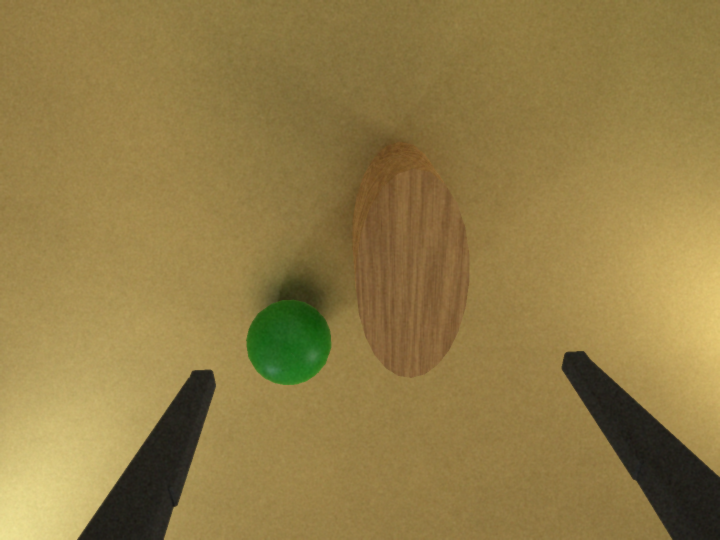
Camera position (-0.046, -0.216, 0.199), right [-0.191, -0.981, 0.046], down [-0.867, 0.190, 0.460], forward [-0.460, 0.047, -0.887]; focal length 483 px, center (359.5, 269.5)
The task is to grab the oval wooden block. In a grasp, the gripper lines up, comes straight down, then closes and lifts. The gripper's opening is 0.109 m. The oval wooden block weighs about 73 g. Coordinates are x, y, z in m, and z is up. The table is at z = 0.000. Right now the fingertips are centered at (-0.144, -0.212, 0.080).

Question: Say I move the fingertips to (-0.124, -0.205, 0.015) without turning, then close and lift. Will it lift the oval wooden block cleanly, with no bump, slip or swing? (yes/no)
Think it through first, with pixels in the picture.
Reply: Open fingertips: (217, 238) and (480, 227)
Their height above the table: 0.015 m
Way in: clear.
The fingers overlap it by 0.026 m from their tips.
Width at the pads: 0.042 m
Once gripped, the pads press on it about 10° from head-on.
Weight: about 73 g
Center of mass: (405, 261), 0.012 m horizontally from the middle of where it's gripped
The pads can hold that.
Answer: yes
